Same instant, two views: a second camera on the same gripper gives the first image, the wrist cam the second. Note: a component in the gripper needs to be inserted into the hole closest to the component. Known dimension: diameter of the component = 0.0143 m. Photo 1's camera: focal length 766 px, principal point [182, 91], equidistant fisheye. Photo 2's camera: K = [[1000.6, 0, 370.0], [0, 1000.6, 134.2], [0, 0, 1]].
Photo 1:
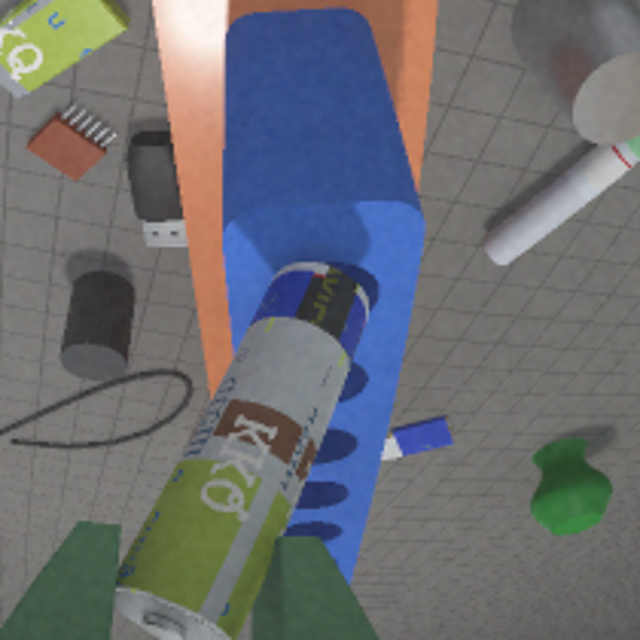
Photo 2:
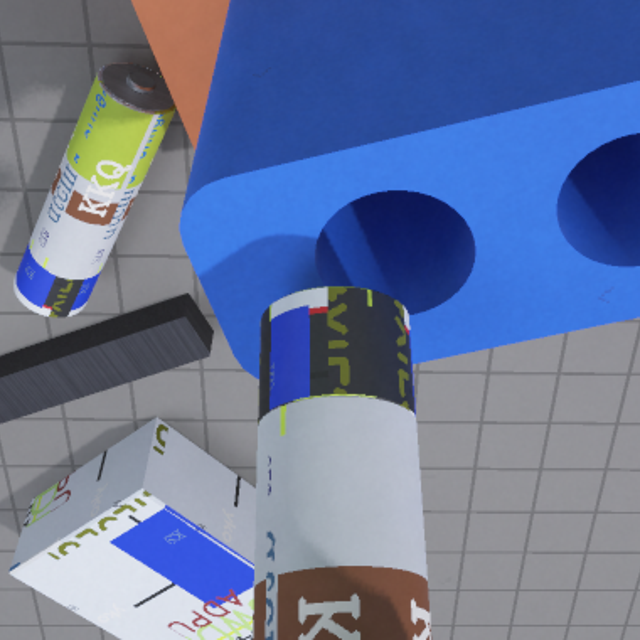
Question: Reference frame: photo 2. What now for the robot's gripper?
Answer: Tilt the component's tail end 21.8° toward the camera, pivoting on its tip. Shift the component 6.1 mm right and 3.1 mm toward the camera. Then slide it straight in.
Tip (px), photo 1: [320, 298]
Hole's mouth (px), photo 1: [327, 297]
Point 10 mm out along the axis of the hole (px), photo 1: [332, 351]
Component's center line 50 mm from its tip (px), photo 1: [166, 623]
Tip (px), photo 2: [335, 318]
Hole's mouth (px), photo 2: [395, 256]
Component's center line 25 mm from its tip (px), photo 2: [341, 596]
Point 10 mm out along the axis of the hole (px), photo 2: [400, 325]
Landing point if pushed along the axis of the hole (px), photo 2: [335, 281]
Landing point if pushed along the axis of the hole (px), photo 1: [317, 269]
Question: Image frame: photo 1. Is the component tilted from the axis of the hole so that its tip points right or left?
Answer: Right
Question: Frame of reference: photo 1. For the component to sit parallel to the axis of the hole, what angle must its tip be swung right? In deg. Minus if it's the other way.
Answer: -20.8
